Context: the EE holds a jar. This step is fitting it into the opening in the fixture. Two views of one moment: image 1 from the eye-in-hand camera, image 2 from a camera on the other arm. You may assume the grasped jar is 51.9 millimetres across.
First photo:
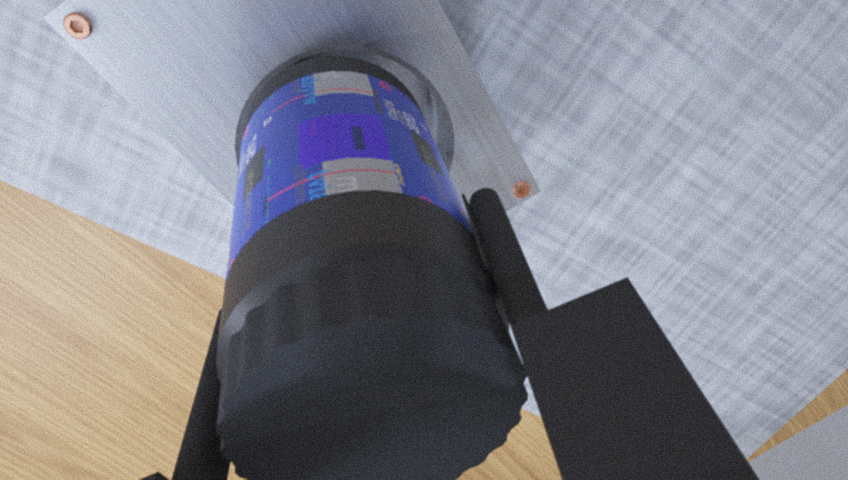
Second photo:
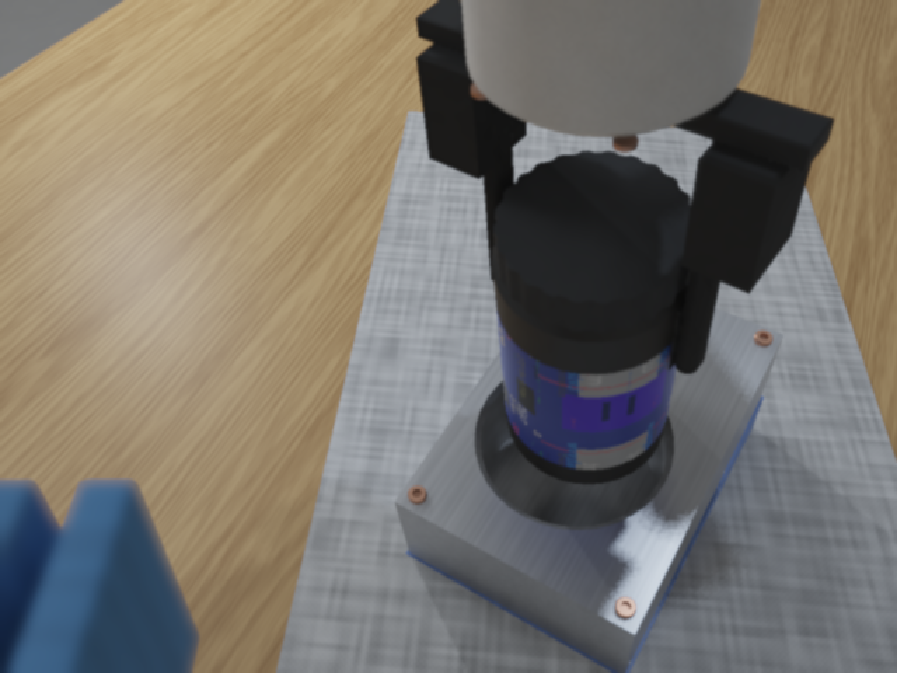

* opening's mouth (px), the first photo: (348, 154)
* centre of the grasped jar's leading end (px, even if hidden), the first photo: (336, 141)
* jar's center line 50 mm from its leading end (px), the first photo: (353, 247)
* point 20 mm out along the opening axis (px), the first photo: (353, 187)
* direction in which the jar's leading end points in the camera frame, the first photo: [-0.19, -0.60, 0.77]
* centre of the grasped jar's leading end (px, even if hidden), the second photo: (585, 415)
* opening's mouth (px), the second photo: (573, 437)
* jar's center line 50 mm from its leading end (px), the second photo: (589, 329)
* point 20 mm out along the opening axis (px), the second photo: (574, 405)
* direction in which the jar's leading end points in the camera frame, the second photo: [0.10, 0.56, 0.82]
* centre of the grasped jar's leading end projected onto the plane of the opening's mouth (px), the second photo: (584, 421)
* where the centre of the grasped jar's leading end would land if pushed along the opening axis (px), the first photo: (336, 135)
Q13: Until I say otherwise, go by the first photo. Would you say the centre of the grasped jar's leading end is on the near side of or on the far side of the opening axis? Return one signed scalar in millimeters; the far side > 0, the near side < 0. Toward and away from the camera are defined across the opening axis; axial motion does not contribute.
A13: -7
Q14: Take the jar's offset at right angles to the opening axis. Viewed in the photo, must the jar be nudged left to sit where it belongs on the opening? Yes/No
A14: No
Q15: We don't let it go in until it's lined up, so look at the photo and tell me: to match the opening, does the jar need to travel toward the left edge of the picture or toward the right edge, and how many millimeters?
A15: Toward the right edge, 3 mm
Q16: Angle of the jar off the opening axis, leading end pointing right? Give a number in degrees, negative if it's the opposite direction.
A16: -1
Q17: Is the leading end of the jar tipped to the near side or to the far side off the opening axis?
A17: near side
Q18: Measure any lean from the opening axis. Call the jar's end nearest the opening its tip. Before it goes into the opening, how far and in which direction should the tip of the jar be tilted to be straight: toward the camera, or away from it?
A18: 2° away from the camera
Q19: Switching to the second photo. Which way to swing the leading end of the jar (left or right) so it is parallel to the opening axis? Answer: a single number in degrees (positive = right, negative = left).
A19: -1
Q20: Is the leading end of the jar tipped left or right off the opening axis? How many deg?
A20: right, 1°
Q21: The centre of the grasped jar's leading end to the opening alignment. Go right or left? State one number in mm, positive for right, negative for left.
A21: -3
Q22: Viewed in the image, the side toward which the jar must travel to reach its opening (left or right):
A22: Left
